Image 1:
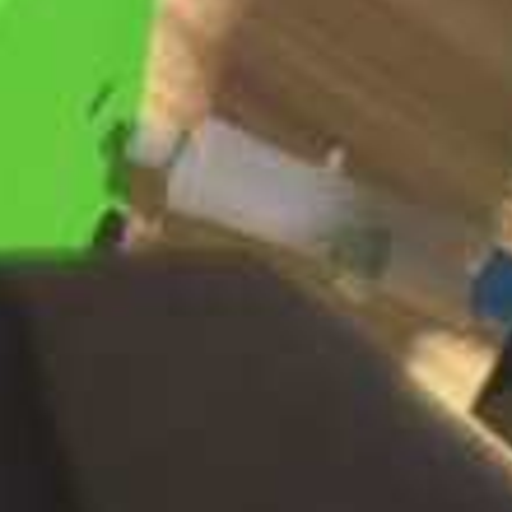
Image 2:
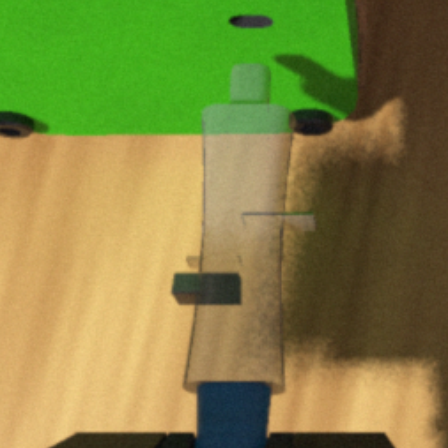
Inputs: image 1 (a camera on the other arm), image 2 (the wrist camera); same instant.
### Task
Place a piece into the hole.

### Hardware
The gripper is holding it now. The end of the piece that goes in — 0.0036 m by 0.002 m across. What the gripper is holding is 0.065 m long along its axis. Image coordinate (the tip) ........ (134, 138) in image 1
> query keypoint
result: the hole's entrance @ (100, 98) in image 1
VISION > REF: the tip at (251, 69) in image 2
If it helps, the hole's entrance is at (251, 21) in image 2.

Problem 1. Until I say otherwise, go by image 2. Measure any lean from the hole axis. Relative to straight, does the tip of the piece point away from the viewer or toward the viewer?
away
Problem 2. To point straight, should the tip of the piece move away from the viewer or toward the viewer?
toward
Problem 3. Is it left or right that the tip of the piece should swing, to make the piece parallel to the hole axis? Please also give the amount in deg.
1° left
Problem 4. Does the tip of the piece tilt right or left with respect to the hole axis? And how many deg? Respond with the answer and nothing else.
1° right
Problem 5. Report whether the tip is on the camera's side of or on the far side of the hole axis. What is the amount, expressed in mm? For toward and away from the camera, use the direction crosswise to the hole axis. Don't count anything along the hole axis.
3 mm to the far side
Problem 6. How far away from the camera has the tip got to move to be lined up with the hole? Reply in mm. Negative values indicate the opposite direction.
-3
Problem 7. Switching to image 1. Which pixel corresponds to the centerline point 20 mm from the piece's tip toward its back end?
(364, 232)
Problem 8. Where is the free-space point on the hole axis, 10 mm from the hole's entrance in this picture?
(211, 153)
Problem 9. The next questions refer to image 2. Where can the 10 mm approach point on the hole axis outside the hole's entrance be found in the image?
(247, 126)
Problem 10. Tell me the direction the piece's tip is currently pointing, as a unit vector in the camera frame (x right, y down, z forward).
[0.00, -0.94, 0.35]
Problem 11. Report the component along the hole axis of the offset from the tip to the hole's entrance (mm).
3
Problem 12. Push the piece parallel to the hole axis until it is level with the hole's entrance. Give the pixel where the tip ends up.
(252, 34)
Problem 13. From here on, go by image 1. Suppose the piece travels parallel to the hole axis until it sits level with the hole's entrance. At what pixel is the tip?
(97, 119)
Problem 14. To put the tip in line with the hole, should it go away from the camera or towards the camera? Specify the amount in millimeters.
2 mm towards
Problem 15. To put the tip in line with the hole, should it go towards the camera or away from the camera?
Towards
